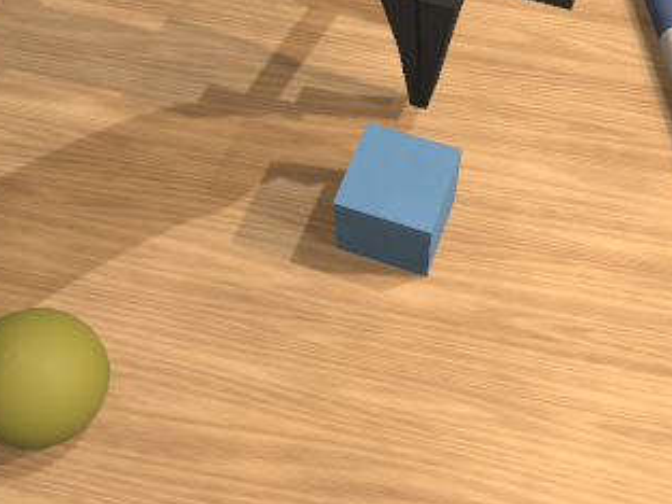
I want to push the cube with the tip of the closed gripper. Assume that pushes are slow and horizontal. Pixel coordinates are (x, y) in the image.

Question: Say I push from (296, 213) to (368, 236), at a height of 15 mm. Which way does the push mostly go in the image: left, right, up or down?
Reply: right

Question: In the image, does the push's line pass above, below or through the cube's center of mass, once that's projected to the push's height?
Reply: Below it

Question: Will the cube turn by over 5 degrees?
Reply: Yes.
